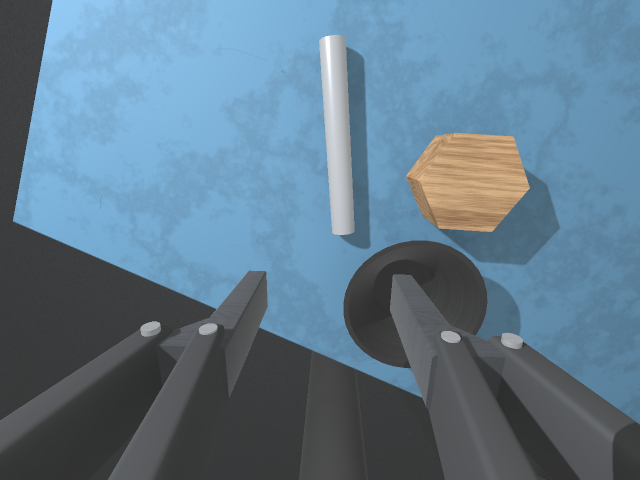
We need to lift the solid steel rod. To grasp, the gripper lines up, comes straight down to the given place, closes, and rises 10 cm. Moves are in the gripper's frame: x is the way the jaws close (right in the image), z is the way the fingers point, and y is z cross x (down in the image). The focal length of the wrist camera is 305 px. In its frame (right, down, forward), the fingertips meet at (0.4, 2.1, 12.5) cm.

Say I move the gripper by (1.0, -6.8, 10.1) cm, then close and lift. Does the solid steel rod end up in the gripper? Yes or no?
Yes

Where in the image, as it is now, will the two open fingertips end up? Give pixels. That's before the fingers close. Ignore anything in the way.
(308, 130) and (385, 131)

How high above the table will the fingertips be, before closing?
0.6 cm

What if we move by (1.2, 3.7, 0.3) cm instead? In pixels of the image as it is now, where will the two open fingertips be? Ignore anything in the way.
(297, 360) and (409, 364)

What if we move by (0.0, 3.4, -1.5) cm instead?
(262, 382) and (391, 387)

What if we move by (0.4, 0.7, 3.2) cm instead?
(287, 275) and (386, 278)

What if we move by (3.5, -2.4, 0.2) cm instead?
(354, 233) and (486, 235)

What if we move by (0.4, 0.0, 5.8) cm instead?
(293, 247) and (379, 249)

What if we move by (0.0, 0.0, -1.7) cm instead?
(257, 310) and (400, 315)

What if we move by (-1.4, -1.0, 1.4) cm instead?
(242, 253) and (355, 256)

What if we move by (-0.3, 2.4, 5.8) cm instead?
(283, 284) and (366, 286)
